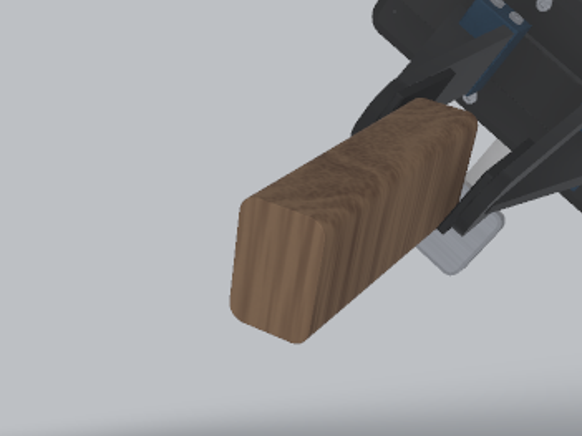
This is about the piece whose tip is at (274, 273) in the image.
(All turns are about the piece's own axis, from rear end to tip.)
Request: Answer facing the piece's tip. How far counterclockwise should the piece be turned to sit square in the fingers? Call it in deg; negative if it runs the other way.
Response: -25

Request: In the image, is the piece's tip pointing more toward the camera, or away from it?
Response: Toward

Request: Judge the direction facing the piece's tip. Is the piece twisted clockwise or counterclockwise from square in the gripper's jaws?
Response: Counterclockwise
